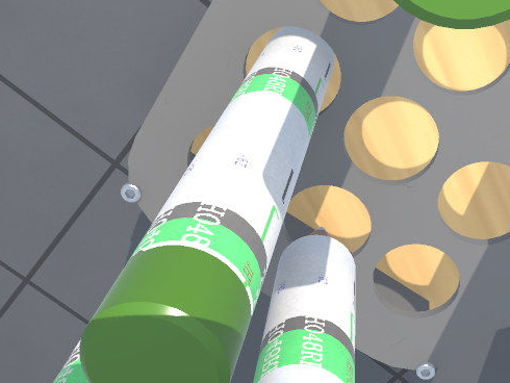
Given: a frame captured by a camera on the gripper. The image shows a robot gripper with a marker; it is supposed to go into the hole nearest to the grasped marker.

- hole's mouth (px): [326, 225]
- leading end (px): [321, 229]
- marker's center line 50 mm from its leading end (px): [308, 346]
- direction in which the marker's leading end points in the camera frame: [0.05, -0.41, 0.91]
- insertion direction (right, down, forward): [0.11, -0.48, 0.87]
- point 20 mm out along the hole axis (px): [316, 270]
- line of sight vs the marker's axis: 24°
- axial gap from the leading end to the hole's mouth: 3.7 mm
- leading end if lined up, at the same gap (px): [324, 233]
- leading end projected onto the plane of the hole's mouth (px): [323, 222]
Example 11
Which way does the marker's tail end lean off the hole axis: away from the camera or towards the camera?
towards
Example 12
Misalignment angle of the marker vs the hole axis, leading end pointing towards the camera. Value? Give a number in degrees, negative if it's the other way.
-6
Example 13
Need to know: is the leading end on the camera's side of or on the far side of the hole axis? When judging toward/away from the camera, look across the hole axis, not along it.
camera's side
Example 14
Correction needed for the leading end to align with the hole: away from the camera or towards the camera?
away
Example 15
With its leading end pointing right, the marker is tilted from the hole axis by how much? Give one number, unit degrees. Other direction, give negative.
-3
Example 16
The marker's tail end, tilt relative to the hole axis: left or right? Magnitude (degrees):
right, 3°
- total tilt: 6°
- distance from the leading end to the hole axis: 1.2 mm
